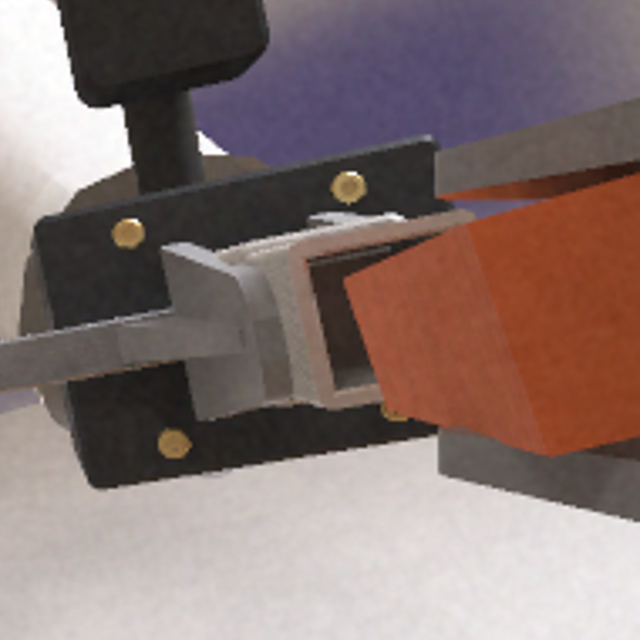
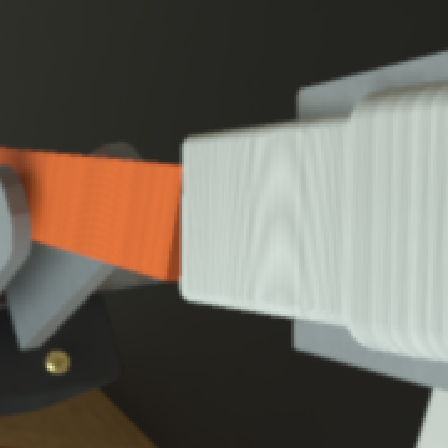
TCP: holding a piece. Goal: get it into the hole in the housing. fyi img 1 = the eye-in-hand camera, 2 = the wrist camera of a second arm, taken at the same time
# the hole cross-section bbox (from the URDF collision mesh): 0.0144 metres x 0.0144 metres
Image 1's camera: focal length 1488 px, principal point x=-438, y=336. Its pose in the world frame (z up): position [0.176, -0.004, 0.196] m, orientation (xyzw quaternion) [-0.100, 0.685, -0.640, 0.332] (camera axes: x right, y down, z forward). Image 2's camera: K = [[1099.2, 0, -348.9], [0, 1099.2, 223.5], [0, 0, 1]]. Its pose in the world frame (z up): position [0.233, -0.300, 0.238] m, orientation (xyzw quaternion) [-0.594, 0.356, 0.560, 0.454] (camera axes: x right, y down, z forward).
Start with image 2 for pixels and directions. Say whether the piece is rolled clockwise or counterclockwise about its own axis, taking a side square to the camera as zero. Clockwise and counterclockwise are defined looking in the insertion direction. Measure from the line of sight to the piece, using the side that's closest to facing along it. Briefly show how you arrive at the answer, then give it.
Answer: Across its leading end, its midline runs from x=220, y=286 to x=239, y=172
Square to the camera, that would run from x=216, y=285 to x=243, y=172
So it's rolled about 5° clockwise
So: clockwise

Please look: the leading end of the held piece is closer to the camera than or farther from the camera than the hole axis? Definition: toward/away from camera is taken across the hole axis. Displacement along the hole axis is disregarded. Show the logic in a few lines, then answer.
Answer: Image 2: leading end at x=230, y=229, hole at x=265, y=219
Image 1: leading end at x=440, y=324, hole at x=396, y=310
Let g be the gap along the axis, d the offset away from image 2's camera, and s the offset downward in image 2
s ≈ 1.3 mm
In image 2 it looks 3.6 mm out along the axis: 0.49 g - 0.87 d + 0.01 s = 3.6
In image 1 it looks 1.4 mm across the axis (down is positive): 0.98 d - 0.2 s = 1.4
Solving: g = 10.3 mm, d = 1.7 mm
So: farther

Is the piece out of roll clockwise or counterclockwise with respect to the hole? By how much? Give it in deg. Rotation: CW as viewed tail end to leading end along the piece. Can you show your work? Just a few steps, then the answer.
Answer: Across its leading end, its midline runs from x=220, y=286 to x=239, y=172
Matched to the hole, that would run from x=226, y=286 to x=233, y=171
So it's rolled about 5° counterclockwise
So: 5 degrees counterclockwise

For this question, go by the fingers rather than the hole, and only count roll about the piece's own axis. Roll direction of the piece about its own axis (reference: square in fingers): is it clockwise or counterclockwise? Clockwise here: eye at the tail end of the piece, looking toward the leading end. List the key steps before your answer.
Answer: Across its leading end, its midline runs from x=220, y=286 to x=239, y=172
Square in the fingers, that would run from x=236, y=285 to x=223, y=172
So it's rolled about 16° counterclockwise
So: counterclockwise

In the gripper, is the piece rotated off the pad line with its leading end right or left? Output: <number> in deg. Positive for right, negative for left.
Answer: 1

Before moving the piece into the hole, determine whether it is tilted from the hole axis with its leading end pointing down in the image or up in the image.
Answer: down

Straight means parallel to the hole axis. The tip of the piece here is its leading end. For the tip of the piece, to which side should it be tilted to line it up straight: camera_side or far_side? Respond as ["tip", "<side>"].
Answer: ["tip", "camera_side"]

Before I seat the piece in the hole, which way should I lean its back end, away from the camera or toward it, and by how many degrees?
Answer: Away from the camera, by 3 degrees.

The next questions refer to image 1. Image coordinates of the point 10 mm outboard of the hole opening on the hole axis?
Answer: x=421, y=310

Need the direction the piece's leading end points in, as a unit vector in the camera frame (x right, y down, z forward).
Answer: [0.38, 0.01, 0.92]

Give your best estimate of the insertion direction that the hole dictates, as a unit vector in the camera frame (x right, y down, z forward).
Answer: [0.29, -0.01, 0.96]

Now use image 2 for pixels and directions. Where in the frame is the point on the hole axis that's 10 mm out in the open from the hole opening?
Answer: x=218, y=218

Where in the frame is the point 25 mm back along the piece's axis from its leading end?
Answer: x=130, y=210

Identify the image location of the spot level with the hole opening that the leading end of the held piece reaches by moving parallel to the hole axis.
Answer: x=279, y=230

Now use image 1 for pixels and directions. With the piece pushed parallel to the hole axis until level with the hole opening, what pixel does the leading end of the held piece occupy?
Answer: x=413, y=323

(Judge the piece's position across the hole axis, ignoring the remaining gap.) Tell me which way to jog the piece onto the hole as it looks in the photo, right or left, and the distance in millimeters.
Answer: Left, 1.6 millimeters

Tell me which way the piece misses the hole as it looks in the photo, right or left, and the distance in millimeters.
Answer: Right, 1.6 millimeters
